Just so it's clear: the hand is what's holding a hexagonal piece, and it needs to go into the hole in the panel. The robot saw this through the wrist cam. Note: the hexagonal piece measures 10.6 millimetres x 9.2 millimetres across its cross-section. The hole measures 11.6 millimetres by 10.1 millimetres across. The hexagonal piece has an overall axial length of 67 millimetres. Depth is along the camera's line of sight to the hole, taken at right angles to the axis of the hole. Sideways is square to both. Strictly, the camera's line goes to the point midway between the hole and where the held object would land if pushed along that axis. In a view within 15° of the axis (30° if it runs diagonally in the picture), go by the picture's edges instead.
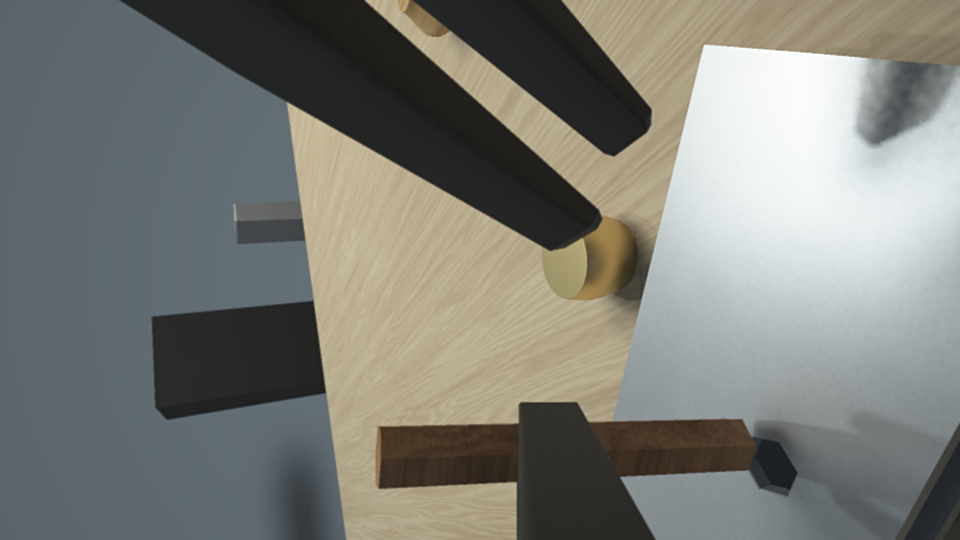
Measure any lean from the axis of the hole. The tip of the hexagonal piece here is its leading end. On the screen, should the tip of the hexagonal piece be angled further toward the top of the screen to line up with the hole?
Yes

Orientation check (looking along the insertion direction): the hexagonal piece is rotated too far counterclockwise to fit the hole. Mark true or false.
True

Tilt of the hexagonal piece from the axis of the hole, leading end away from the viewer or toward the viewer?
toward

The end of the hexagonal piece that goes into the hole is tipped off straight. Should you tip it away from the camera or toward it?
away

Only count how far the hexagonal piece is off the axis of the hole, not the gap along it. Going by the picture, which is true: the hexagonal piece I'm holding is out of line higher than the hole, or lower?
higher

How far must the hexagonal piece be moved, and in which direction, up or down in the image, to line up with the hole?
5.4 mm down
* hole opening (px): (768, 466)
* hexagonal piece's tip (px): (735, 443)
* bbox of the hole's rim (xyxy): [744, 437, 795, 495]
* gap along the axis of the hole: 6.3 mm
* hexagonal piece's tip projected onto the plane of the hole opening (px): (758, 436)
